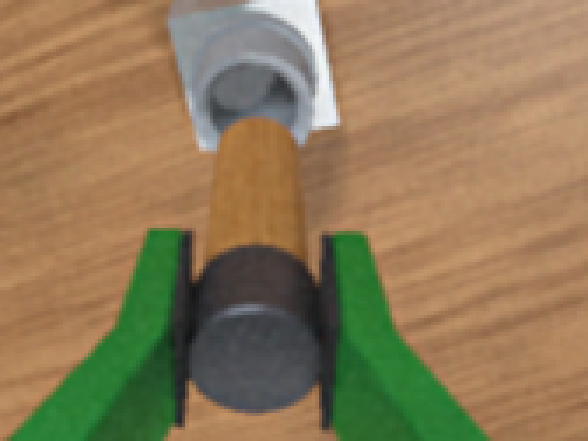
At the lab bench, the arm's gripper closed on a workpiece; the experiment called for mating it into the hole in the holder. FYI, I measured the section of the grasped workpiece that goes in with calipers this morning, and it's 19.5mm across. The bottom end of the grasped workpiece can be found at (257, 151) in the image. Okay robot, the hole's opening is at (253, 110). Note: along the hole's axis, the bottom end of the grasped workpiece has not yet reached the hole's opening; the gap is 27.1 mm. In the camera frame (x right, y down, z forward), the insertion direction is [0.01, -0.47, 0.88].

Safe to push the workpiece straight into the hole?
Yes. It's lined up and straight, so guide it straight in.
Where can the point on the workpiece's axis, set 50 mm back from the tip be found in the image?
(256, 267)
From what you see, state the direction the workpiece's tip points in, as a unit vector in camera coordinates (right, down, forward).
[0.01, -0.46, 0.89]
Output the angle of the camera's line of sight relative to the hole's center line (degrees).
23.4°
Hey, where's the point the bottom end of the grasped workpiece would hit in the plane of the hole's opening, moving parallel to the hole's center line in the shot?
(258, 106)
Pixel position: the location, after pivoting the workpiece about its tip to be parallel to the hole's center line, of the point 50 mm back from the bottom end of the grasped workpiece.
(255, 269)
